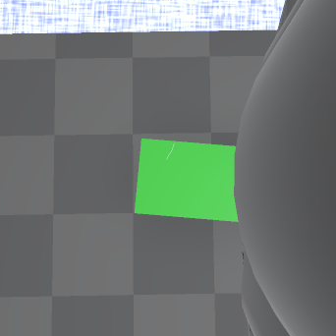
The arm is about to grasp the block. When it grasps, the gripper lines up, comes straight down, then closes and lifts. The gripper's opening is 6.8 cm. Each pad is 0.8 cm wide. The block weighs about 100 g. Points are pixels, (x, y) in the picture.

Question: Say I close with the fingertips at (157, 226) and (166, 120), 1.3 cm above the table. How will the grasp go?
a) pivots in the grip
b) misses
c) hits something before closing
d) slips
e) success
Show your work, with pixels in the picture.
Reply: Way in: clear.
The fingers overlap it by 2.1 cm from their tips.
Width at the pads: 4.2 cm
Once gripped, the pads press on it head-on.
Weight: about 100 g
Center of mass: (203, 181), 2.7 cm horizontally from the middle of where it's gripped
The pads can hold that.
Answer: e
